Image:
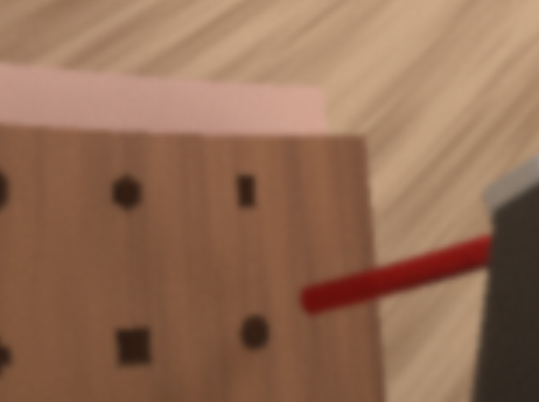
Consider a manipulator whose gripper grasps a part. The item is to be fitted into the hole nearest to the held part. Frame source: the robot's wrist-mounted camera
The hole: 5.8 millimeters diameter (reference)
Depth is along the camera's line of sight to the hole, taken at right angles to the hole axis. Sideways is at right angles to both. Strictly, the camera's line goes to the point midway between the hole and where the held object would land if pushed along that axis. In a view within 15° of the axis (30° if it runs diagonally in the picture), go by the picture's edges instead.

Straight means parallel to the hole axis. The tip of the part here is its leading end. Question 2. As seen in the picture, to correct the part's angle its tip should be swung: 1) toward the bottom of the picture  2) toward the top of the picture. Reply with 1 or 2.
2
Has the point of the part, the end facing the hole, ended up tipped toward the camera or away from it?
Toward the camera
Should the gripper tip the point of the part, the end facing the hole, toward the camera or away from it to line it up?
Away from it
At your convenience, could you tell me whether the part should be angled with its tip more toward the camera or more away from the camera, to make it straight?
Away
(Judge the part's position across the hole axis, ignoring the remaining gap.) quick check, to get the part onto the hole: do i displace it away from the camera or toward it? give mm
toward the camera, 4 mm
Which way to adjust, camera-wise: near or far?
Near.
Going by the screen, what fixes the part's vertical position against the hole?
Bring it lower
